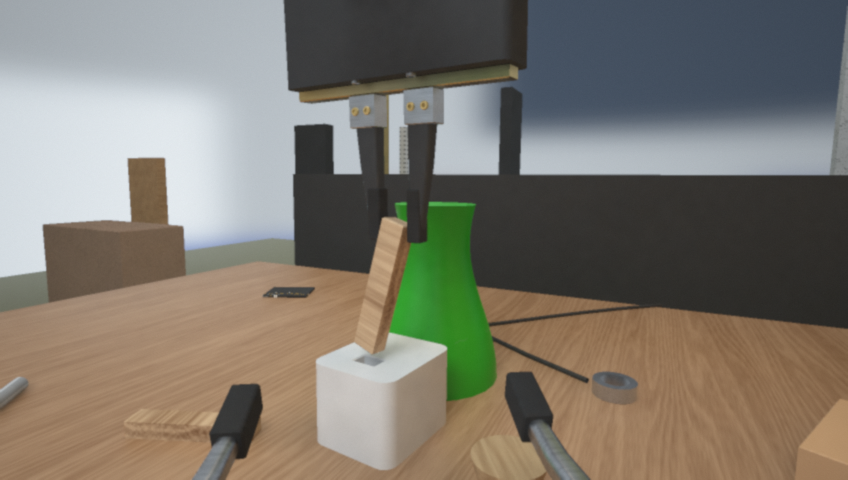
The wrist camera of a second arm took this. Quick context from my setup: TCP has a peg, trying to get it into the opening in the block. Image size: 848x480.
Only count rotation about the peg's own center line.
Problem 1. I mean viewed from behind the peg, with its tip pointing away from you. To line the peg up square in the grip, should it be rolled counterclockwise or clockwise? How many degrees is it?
Counterclockwise, 5.0°
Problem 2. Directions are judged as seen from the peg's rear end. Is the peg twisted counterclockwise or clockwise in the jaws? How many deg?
Clockwise, 5.0°
